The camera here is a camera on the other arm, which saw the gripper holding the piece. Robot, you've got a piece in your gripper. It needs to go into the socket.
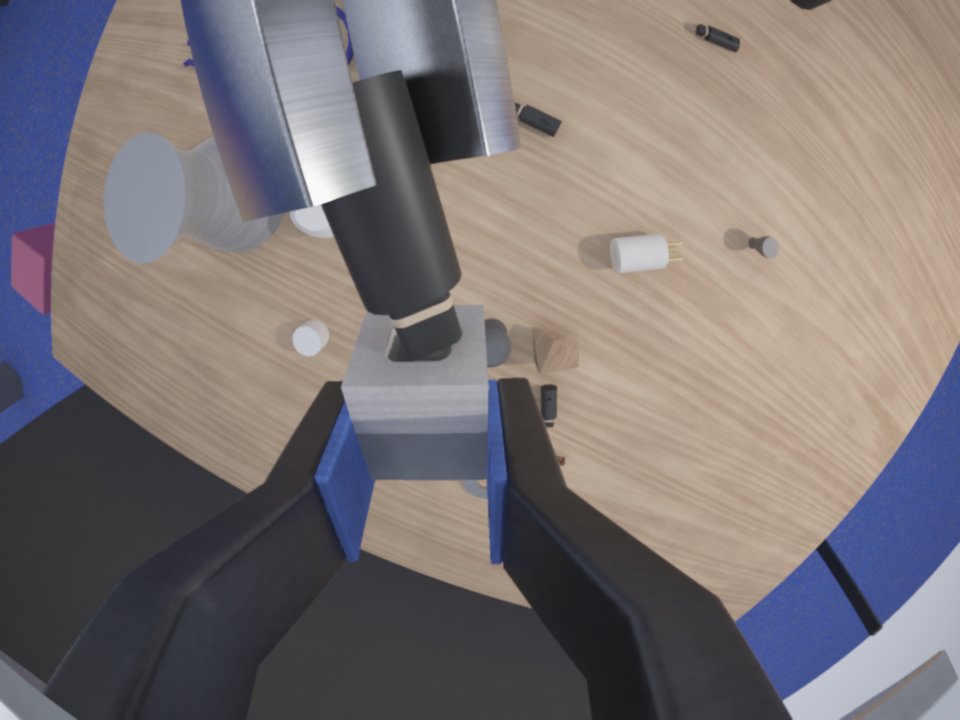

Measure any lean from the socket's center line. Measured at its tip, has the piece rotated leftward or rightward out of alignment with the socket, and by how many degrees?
Rightward, 13°
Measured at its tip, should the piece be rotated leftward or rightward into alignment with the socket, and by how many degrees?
Leftward, 13°
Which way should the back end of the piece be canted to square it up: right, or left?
It should be canted right.
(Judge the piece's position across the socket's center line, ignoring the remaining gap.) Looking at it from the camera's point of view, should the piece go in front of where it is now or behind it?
behind
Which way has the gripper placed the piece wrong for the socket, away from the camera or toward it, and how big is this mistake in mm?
Toward the camera, 0.8 mm.
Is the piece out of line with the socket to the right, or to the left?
right
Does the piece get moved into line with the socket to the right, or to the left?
left
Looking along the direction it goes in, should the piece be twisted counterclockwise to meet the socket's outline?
No.
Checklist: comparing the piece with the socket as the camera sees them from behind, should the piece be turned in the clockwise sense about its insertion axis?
Yes
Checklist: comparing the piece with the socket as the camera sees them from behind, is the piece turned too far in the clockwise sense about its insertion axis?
No
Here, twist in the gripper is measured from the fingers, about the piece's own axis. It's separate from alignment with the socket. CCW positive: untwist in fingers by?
+29°
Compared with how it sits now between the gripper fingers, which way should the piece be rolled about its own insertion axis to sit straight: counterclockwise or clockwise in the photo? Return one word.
counterclockwise
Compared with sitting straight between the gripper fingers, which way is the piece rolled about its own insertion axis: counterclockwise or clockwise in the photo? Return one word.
clockwise
